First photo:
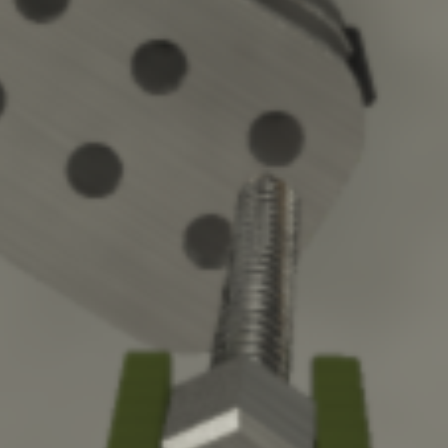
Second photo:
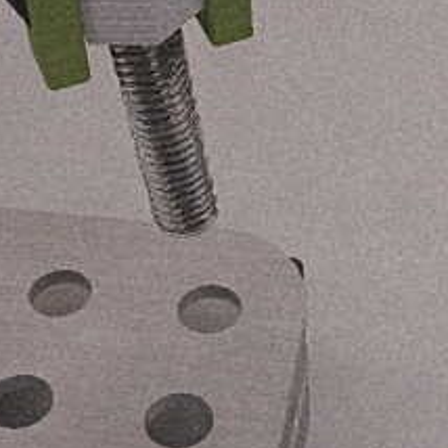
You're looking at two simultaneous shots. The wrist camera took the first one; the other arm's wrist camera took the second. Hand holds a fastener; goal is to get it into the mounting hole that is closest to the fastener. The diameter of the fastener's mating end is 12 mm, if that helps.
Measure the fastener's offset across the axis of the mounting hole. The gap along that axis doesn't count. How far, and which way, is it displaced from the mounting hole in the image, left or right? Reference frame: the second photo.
2.1 mm left
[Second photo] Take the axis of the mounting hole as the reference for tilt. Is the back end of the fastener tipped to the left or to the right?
left
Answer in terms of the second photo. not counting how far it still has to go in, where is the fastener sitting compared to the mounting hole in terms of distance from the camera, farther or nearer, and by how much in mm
farther, 1.6 mm
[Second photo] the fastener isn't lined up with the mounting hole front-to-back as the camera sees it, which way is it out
back, away from the camera
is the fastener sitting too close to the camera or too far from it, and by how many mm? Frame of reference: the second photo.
too far from the camera, 1.6 mm
